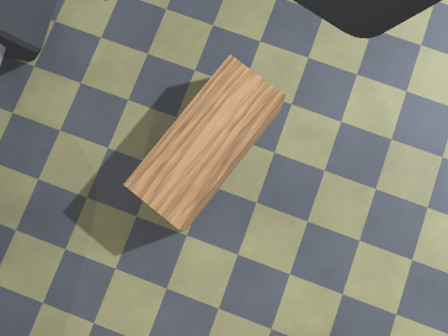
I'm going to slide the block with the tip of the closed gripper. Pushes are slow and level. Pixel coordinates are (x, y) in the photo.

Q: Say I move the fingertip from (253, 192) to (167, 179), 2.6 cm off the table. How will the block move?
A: It slides, and turns clockwise by about 35° (seen from above).
